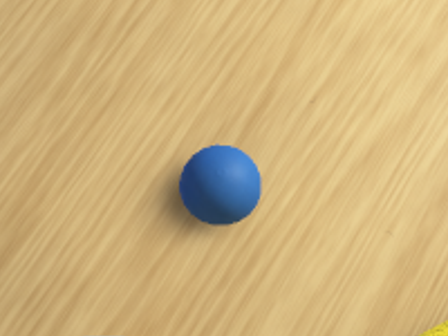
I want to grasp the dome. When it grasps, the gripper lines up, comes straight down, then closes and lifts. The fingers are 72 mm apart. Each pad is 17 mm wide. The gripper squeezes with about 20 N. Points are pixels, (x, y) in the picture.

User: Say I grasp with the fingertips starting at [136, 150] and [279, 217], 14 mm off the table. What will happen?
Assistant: It slips out of the fingers as they lift.
